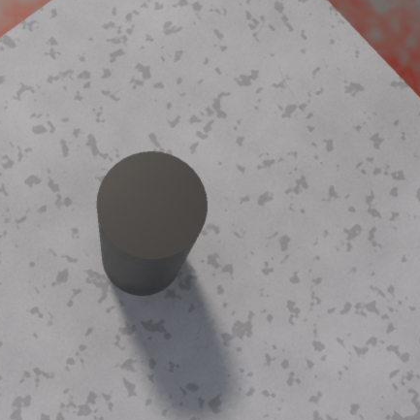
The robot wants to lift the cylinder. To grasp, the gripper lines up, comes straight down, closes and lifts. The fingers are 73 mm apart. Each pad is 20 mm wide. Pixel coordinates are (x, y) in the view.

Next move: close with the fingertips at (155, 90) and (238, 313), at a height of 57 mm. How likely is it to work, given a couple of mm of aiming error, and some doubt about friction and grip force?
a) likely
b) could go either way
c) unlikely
b
